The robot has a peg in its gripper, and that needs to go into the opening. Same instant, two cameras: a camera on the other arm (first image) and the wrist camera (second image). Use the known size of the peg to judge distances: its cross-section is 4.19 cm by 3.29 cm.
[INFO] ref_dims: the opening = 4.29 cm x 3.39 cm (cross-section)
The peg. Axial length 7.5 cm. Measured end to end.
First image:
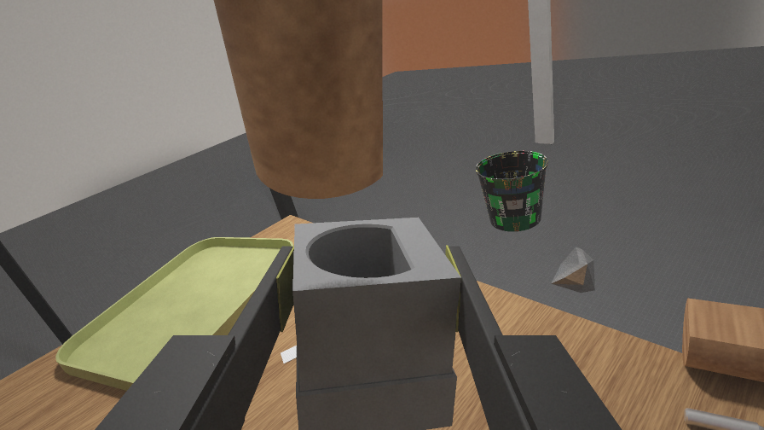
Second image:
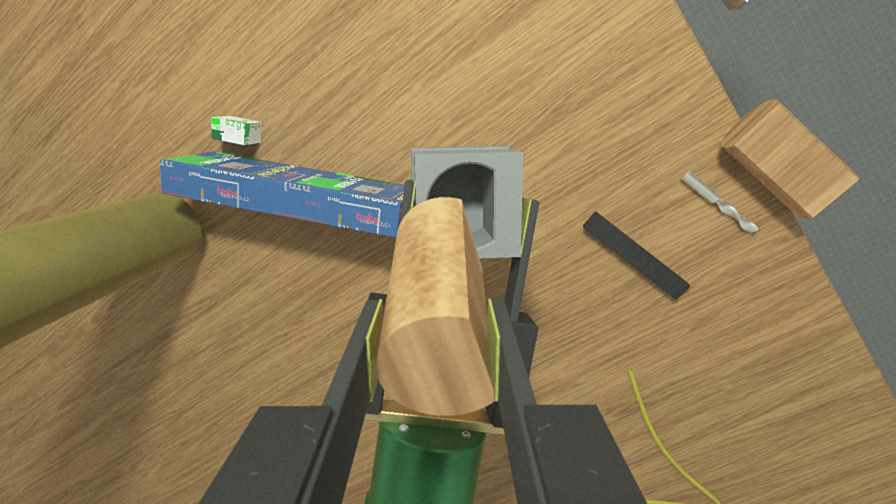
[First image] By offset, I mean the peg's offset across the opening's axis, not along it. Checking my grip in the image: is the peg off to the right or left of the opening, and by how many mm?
Left, 14.0 mm

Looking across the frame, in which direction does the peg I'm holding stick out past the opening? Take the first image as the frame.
To the left.

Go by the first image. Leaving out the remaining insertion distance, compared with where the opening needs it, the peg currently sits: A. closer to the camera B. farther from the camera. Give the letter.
A

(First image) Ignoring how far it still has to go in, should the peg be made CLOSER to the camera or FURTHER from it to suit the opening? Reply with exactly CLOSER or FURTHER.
FURTHER

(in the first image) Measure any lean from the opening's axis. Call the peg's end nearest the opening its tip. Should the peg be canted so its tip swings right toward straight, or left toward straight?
Left

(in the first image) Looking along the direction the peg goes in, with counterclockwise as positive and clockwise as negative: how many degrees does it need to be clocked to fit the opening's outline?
-16.0°

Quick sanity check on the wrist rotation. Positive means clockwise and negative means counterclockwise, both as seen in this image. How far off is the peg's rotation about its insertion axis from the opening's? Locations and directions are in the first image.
-16.0°

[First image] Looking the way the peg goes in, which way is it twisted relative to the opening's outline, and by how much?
Counterclockwise, 16.0°

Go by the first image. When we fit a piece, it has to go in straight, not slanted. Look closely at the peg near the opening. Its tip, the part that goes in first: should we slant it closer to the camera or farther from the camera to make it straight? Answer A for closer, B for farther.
A
